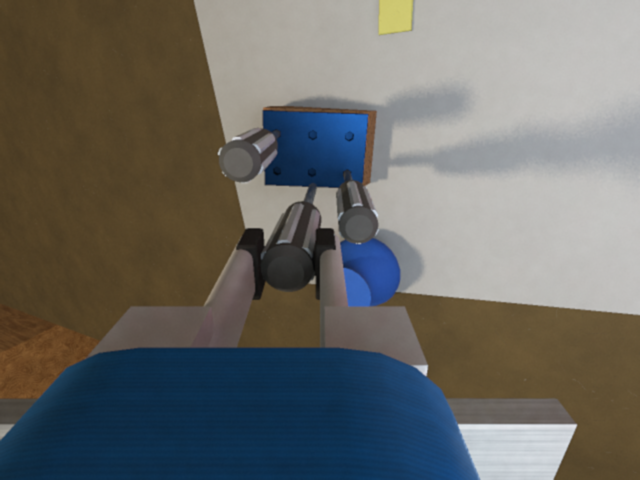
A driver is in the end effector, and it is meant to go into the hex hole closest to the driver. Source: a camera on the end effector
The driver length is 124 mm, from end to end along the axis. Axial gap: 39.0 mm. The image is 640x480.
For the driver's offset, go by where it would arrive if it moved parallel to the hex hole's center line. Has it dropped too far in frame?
Yes
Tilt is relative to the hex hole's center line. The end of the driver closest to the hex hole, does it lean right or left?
It leans right.
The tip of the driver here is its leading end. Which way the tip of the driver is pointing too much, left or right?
It points too much to the right.
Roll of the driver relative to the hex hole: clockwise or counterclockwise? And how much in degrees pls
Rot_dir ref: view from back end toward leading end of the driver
Hard to tell from this view: probably between 25 degrees clockwise and 7 degrees counterclockwise. I'd look again from closer, or from another side.
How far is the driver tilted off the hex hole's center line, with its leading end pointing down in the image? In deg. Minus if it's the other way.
+1
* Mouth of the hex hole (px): [312, 172]
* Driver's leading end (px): [313, 186]
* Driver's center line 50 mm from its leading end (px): [306, 208]
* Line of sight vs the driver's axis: 15 degrees
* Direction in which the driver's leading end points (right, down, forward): [0.06, -0.39, 0.92]
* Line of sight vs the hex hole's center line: 12 degrees
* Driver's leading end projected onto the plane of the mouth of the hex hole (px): [315, 174]
